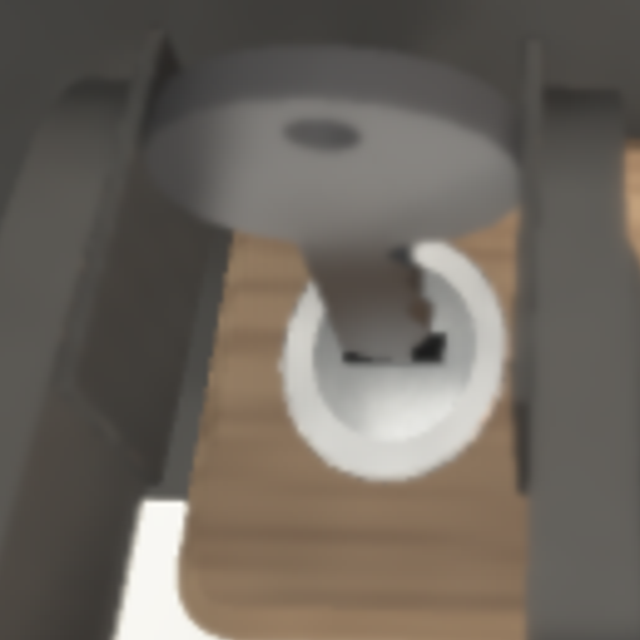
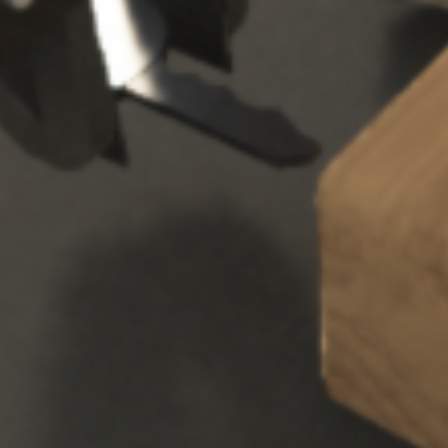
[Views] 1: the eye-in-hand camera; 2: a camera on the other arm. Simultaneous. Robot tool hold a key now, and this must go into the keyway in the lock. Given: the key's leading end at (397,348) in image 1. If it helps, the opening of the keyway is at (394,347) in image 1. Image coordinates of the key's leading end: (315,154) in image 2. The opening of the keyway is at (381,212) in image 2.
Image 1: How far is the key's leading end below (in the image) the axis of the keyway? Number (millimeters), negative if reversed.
2.5
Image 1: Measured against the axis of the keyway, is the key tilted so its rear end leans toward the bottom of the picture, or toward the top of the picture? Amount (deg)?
2° up
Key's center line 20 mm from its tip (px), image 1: (370,258)
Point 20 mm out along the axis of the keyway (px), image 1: (369,280)
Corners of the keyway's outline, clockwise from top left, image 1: (346,330), (446,332), (444,365), (342,363)
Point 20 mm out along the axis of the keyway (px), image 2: (249,145)
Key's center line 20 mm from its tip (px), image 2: (187,94)
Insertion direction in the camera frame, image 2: [0.81, 0.47, -0.35]
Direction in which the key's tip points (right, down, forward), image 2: [0.81, 0.45, -0.38]
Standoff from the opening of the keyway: 10.9 mm
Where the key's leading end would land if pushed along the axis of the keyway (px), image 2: (388,191)
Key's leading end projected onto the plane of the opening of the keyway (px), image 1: (408,380)
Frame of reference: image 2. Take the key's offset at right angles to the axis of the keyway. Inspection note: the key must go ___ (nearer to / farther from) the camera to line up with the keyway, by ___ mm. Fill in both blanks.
Farther from, 1.0 mm
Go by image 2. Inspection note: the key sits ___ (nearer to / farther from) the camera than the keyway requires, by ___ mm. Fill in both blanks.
Nearer to, 1.0 mm
